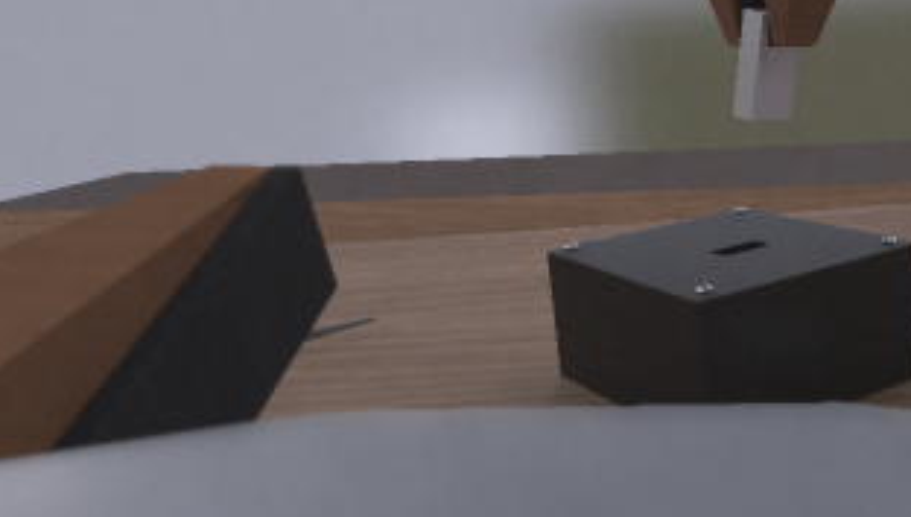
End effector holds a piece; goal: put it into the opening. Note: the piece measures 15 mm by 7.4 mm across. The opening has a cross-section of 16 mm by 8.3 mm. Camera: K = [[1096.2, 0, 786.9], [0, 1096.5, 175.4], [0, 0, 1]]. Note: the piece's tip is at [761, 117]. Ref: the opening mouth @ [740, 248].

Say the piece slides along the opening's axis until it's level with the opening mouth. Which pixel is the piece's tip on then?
[771, 248]
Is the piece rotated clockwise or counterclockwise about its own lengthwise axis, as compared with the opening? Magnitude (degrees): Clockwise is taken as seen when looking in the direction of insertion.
8° counterclockwise
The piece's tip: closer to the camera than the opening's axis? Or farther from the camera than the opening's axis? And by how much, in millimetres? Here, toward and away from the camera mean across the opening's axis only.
Can't tell exactly from this view: somewhere between 12.0 mm closer and 3.0 mm farther. I'd look again from closer, or from another side.
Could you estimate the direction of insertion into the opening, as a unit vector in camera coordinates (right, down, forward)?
[0.07, 0.98, 0.17]
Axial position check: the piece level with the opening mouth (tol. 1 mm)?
no
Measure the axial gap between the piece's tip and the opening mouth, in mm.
37.0
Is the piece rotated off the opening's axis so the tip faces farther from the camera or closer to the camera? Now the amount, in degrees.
3° farther
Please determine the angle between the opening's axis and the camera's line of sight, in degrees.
77
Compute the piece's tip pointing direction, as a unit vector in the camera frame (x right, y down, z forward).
[-0.11, 0.97, 0.21]
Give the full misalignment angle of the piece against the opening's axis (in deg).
11
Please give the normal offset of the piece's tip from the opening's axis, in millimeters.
9.2
